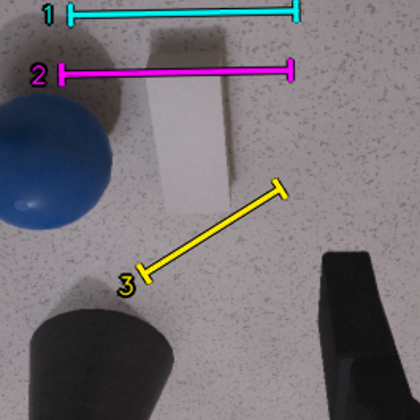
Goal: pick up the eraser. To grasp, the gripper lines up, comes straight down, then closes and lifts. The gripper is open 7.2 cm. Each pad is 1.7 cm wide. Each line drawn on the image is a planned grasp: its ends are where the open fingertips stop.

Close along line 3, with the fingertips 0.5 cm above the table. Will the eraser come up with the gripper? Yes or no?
No
